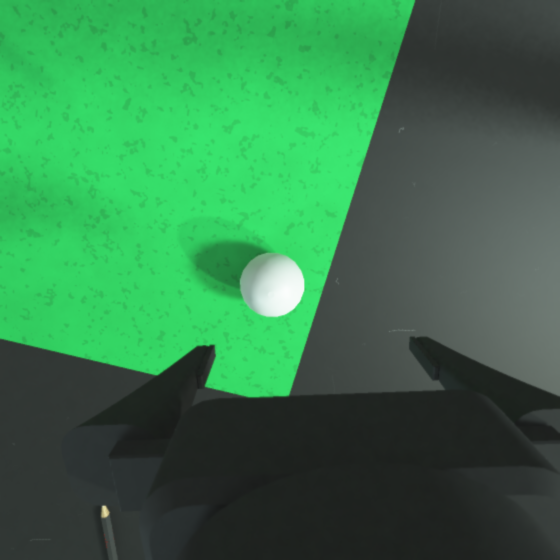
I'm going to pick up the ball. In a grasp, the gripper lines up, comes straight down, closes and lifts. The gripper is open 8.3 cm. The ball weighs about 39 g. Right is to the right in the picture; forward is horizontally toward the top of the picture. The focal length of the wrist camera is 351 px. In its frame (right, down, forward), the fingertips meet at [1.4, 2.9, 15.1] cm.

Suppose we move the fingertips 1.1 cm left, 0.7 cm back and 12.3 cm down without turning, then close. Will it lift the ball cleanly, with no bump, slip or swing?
Yes.

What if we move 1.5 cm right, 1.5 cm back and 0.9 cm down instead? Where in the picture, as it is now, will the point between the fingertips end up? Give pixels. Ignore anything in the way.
[342, 367]

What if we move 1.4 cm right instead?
[343, 346]

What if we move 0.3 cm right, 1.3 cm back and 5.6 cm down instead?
[308, 323]

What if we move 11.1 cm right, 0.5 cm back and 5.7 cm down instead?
[492, 310]
